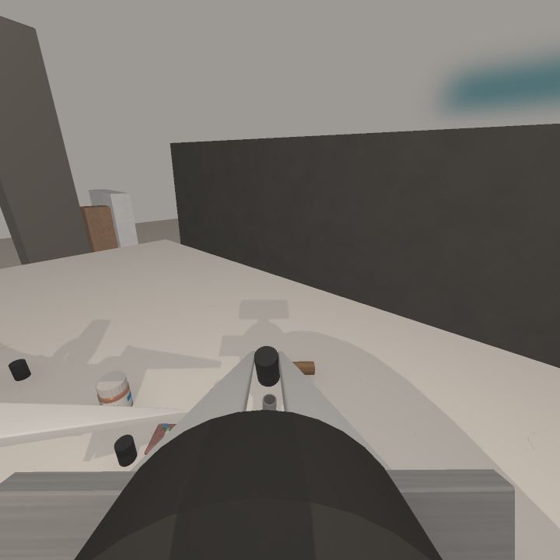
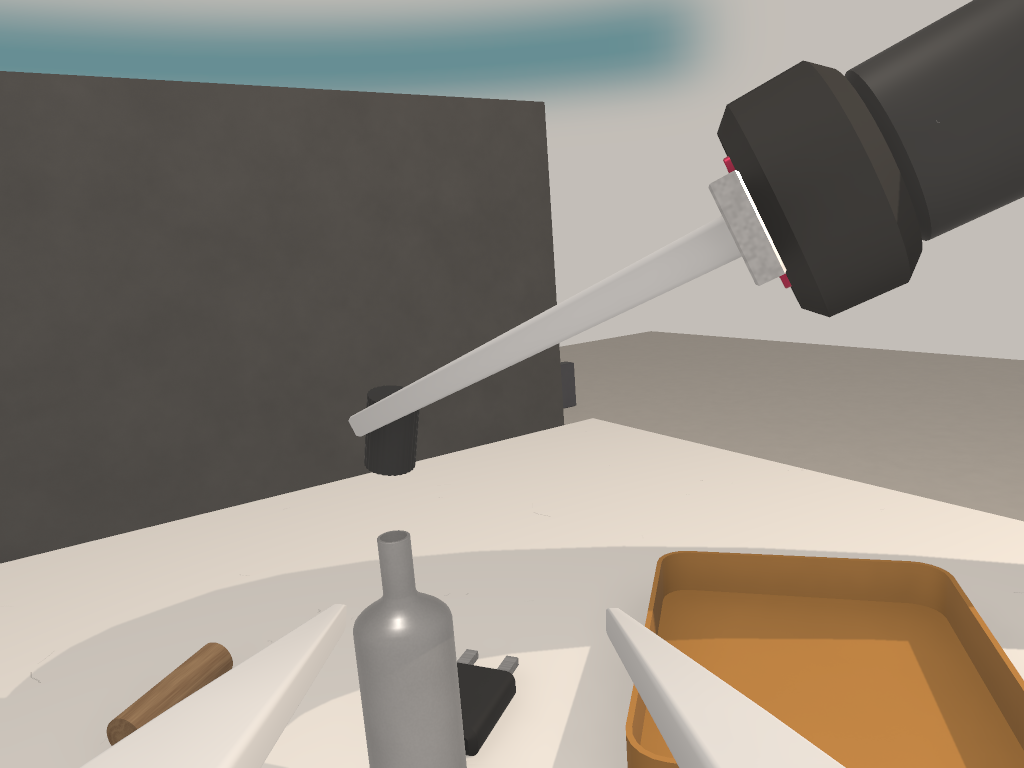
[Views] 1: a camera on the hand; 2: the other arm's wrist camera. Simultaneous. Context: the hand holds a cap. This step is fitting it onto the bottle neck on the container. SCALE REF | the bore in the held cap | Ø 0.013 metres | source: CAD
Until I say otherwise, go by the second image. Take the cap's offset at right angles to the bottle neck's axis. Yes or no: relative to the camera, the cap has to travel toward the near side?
No
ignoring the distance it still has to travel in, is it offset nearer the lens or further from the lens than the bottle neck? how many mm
nearer the lens, 2.5 mm
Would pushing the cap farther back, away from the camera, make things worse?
No
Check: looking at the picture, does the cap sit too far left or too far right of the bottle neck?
Too far right
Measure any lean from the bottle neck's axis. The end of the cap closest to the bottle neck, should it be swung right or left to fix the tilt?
It should be swung right.
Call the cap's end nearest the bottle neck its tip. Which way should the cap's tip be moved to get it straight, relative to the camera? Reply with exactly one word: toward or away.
toward
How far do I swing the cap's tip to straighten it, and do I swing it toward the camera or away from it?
12°, toward the camera
